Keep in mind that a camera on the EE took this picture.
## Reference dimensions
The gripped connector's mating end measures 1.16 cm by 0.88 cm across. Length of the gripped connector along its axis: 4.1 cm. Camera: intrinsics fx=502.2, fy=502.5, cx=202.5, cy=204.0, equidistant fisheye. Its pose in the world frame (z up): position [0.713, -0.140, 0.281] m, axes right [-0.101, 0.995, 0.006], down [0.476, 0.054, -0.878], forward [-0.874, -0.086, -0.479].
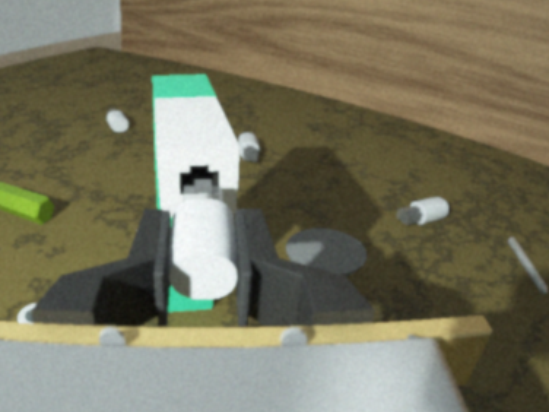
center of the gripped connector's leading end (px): (202, 195)
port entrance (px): (199, 182)
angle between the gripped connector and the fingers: 0°
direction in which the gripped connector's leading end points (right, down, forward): [0.00, -0.50, 0.86]
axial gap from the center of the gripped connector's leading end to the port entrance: 8.9 mm
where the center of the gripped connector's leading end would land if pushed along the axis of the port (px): (199, 182)
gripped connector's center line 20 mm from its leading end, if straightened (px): (211, 228)
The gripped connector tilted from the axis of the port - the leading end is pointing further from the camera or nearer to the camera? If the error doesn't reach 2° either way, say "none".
none
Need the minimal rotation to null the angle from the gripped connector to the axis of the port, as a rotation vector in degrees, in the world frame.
[0, -2, 6]
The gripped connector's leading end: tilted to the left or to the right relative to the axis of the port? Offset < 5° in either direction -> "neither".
right
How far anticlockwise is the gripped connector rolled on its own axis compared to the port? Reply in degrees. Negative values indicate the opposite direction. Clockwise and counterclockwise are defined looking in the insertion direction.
0
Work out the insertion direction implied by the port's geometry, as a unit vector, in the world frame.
[-0.98, -0.21, 0.00]
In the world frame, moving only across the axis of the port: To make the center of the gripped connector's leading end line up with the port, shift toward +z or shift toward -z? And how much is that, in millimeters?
0.0 mm
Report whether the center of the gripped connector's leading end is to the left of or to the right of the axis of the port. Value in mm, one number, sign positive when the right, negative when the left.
0.2
